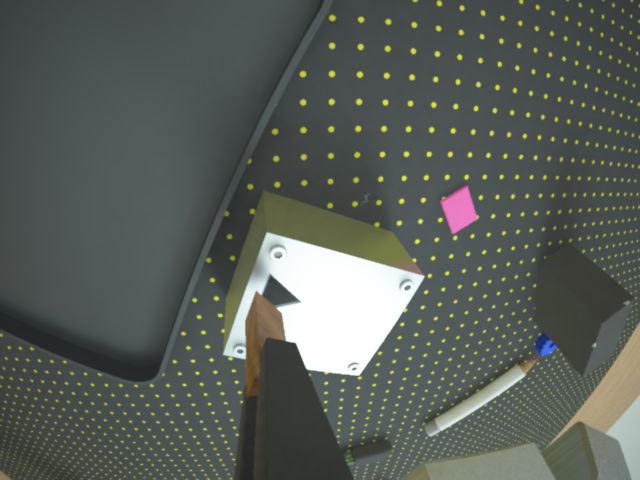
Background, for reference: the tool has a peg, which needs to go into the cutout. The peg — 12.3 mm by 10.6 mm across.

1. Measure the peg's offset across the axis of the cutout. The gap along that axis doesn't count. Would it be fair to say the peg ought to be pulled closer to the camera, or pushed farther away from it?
pushed
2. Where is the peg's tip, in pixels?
[261, 308]
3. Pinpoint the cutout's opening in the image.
[275, 296]
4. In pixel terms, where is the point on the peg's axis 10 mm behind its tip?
[262, 328]
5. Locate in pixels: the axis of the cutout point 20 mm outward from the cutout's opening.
[281, 338]
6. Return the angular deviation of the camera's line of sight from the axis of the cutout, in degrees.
39
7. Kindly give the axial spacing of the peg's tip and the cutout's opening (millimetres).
8.2
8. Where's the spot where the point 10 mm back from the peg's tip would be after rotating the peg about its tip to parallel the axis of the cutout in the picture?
[262, 330]
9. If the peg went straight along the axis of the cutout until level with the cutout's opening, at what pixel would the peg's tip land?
[260, 292]
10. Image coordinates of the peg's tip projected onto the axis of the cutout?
[277, 312]
